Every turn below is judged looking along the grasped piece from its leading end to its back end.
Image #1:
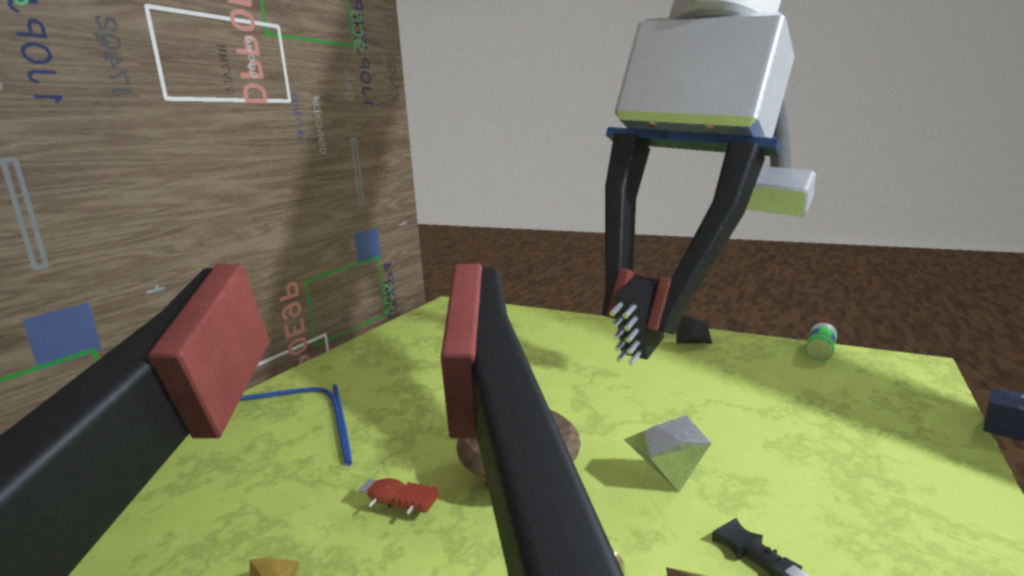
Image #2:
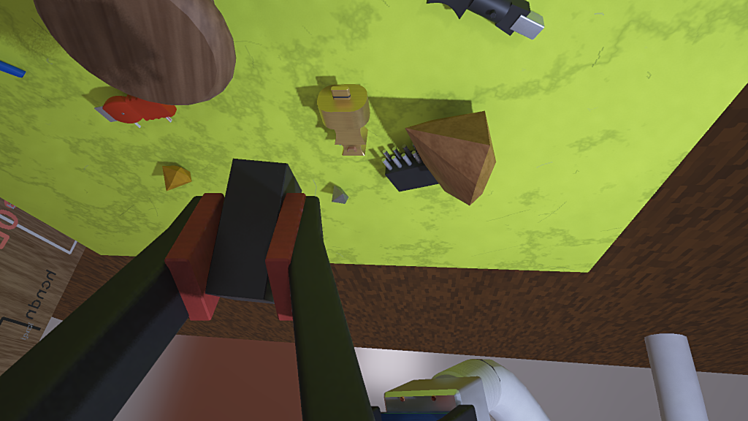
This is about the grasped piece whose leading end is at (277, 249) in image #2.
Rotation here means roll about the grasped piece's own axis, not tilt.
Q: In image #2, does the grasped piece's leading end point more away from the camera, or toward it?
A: away
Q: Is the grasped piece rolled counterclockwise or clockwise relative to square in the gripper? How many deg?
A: counterclockwise, 5.6°
